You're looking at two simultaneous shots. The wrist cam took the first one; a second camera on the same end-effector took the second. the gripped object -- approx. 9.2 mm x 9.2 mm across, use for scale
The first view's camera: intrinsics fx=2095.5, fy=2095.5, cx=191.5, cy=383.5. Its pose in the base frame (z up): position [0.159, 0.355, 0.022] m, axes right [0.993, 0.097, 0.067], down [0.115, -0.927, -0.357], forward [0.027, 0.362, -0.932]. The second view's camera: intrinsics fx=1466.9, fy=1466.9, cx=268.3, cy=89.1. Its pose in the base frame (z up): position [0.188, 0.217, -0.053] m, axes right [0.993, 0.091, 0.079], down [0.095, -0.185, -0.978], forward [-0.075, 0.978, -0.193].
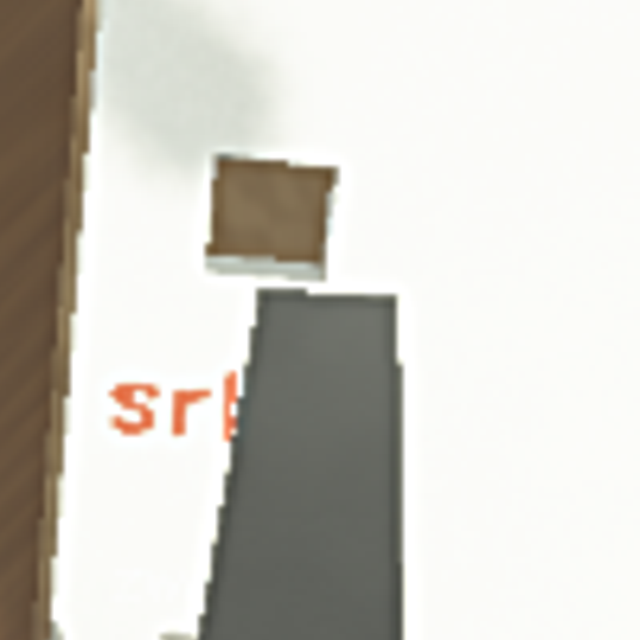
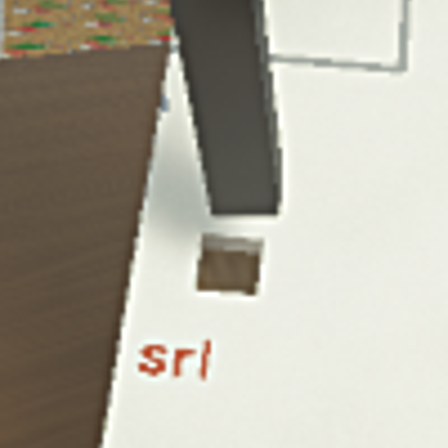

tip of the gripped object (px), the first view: (325, 357)
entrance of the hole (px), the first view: (270, 220)
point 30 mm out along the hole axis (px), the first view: (288, 372)
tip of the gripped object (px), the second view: (247, 187)
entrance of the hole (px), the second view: (229, 264)
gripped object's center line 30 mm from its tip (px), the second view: (225, 51)
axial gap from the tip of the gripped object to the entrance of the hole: 24.2 mm
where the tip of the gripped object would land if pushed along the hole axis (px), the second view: (247, 272)
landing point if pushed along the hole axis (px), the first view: (306, 237)
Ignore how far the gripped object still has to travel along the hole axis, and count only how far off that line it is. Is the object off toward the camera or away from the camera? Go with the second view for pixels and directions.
toward the camera
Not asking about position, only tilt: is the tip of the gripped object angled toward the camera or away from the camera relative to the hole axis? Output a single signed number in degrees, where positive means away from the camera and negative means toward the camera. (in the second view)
-1
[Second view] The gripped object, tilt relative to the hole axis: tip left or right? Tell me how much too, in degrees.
right, 5°
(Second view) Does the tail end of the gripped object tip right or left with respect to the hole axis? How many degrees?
left, 5°
